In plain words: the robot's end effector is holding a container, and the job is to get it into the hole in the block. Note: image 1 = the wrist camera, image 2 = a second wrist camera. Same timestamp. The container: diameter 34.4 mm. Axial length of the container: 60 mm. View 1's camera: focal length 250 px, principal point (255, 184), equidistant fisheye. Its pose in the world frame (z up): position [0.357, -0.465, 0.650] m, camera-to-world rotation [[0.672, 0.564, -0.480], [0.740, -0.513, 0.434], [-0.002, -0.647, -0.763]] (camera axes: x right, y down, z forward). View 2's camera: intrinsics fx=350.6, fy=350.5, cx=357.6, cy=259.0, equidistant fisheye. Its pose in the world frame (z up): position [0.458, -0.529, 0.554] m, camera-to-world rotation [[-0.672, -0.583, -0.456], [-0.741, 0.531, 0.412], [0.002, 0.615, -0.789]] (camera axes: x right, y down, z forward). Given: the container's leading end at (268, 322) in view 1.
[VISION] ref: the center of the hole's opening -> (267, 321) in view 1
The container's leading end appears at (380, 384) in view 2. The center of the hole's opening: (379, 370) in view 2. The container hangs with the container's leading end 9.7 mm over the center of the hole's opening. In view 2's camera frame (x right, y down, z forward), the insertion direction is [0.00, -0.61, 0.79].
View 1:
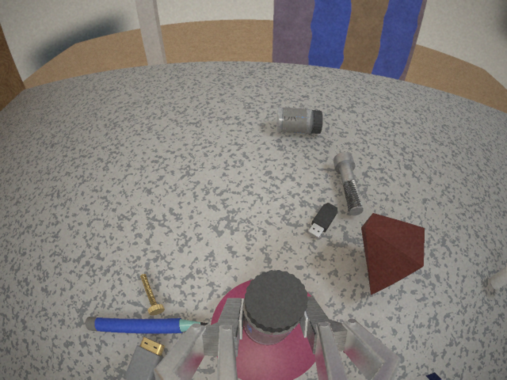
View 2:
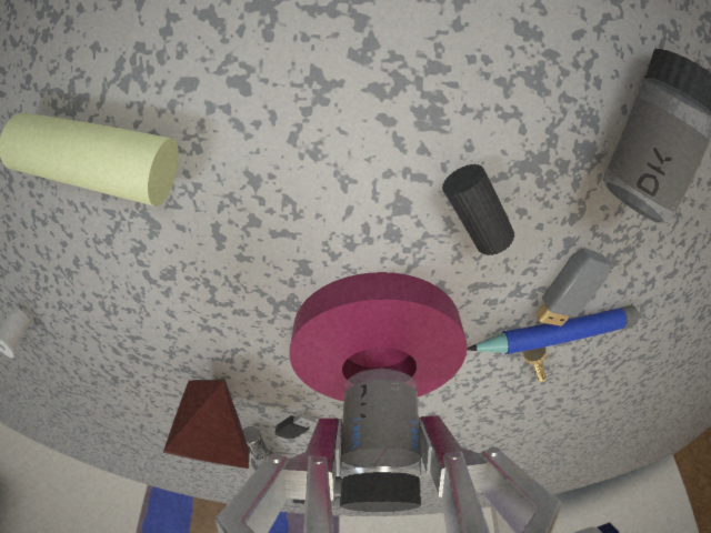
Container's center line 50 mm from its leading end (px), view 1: (274, 303)
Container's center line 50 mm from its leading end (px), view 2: (380, 484)
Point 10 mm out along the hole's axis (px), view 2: (380, 386)
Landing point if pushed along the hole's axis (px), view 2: (379, 367)
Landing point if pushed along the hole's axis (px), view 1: (267, 324)

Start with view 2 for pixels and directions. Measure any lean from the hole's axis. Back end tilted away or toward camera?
away

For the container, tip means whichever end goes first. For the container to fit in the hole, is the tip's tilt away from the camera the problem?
No

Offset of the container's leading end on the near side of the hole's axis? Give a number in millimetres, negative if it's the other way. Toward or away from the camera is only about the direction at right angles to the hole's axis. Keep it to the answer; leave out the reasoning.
2.3

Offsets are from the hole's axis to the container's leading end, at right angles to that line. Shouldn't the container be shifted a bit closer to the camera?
No
